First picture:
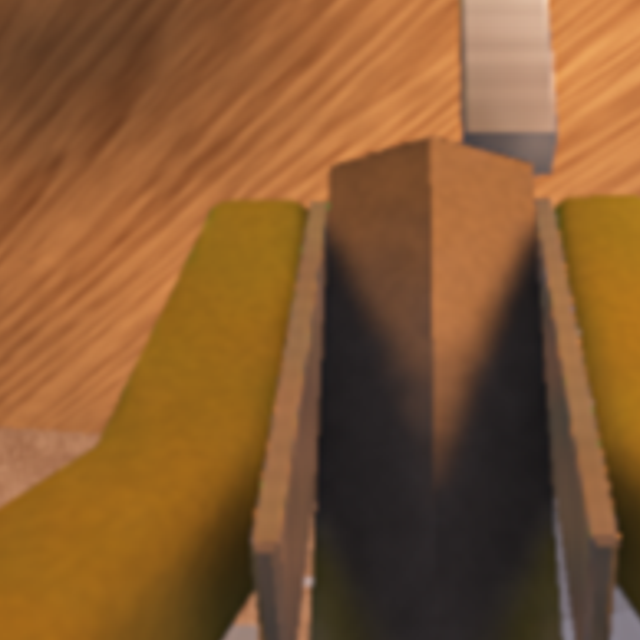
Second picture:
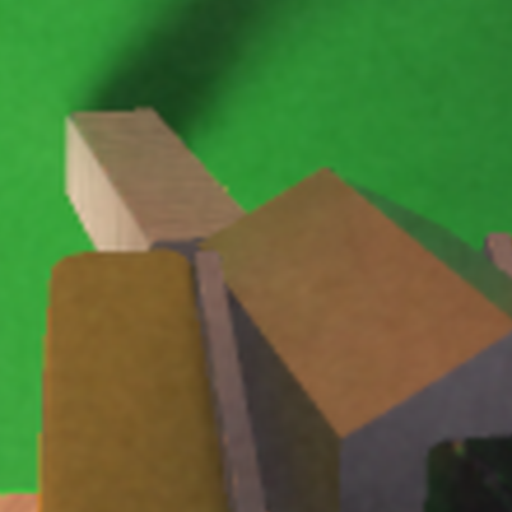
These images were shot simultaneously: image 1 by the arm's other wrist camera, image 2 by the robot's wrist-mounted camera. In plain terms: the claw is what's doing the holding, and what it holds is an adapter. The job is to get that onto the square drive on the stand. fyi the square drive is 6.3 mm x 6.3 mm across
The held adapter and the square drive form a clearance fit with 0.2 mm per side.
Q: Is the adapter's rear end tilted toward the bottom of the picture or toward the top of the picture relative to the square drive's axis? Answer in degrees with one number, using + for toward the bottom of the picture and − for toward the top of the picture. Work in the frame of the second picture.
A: 0
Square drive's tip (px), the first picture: [509, 154]
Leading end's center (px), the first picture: [431, 188]
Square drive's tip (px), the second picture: [209, 295]
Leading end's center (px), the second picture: [321, 306]
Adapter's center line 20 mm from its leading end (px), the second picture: [416, 412]
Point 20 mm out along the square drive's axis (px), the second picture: [281, 398]
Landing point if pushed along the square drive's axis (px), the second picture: [311, 294]
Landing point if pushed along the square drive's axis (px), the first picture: [431, 153]
